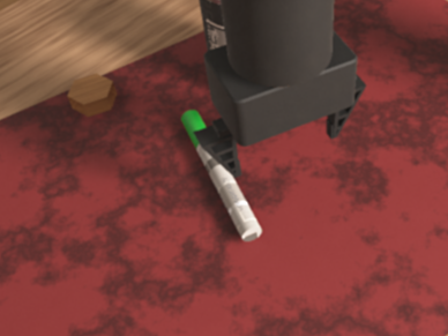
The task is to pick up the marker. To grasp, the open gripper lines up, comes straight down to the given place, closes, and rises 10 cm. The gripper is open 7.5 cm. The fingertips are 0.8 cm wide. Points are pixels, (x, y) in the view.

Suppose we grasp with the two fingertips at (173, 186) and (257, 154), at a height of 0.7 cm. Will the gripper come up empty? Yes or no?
No
